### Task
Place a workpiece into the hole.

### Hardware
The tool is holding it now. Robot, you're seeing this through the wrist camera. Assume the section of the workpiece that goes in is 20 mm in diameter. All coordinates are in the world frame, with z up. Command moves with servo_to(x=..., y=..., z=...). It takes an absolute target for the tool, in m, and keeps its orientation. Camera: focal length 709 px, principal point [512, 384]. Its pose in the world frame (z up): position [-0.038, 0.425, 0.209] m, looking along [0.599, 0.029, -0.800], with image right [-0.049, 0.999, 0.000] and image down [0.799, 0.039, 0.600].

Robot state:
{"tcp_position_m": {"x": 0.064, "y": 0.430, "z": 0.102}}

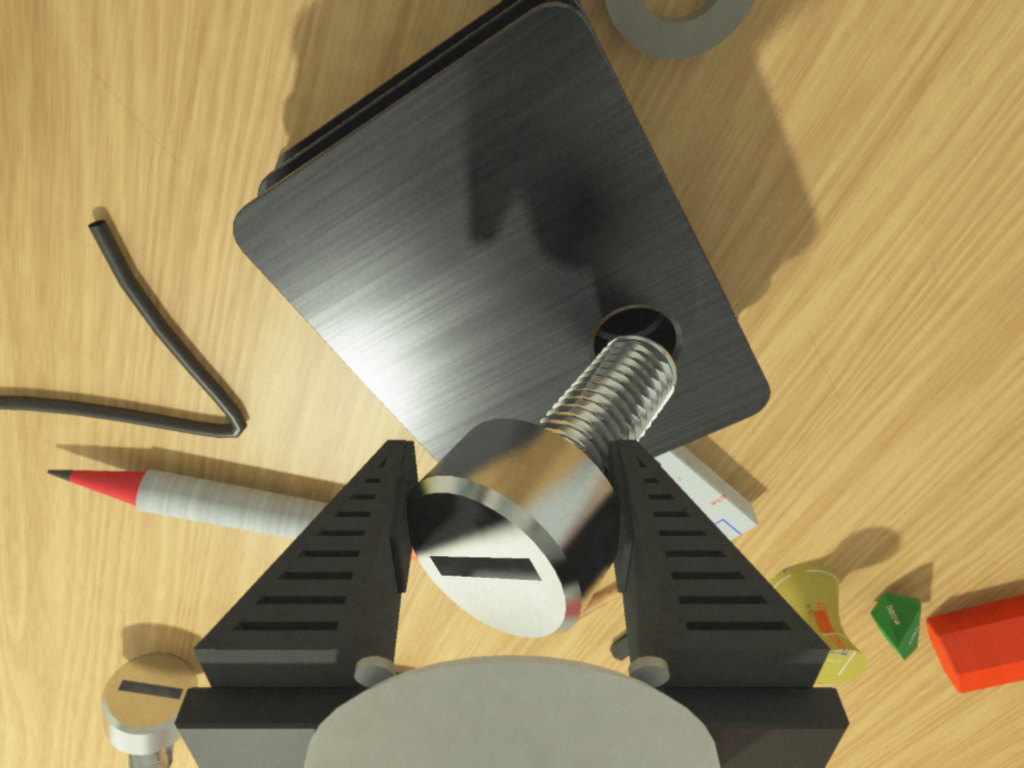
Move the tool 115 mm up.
servo_to(x=0.064, y=0.430, z=0.217)
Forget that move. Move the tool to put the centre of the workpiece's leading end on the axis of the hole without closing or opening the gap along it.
servo_to(x=0.062, y=0.429, z=0.102)
